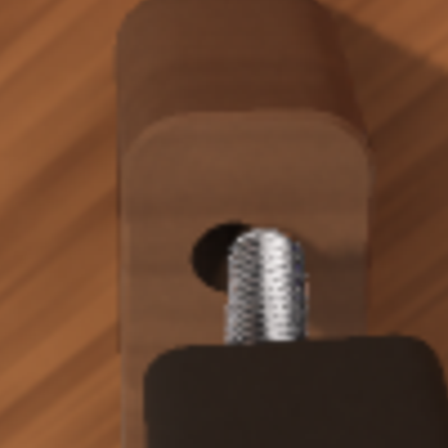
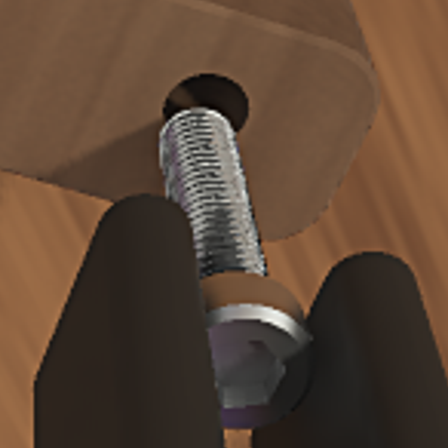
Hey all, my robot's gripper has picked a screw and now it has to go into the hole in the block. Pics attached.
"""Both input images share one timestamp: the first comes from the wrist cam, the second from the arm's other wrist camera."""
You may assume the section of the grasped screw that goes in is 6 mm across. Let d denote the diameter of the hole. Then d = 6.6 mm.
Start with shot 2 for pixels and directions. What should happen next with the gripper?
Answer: Swing the screw's back end 6 deg away from the viewer, pivoting on its leading end. Move the screw 1.1 mm to the right and 2.3 mm toward the viewer. Then guide it straight in.
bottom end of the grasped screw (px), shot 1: [266, 258]
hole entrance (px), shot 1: [233, 257]
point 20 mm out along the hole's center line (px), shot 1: [257, 431]
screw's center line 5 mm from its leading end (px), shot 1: [267, 299]
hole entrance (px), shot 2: [206, 110]
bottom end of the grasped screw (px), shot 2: [196, 140]
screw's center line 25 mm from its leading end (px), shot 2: [236, 339]
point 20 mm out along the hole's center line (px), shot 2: [237, 284]
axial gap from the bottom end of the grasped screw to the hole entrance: 0.4 mm
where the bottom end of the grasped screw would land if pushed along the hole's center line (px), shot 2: [196, 136]
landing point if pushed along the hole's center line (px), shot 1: [266, 254]
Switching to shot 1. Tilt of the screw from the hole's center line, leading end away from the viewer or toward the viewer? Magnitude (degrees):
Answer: toward, 1 deg
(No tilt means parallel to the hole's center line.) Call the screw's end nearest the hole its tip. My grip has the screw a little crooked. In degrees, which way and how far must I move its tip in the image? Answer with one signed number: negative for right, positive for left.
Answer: 5°
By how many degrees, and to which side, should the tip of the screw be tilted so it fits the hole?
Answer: 5° to the left
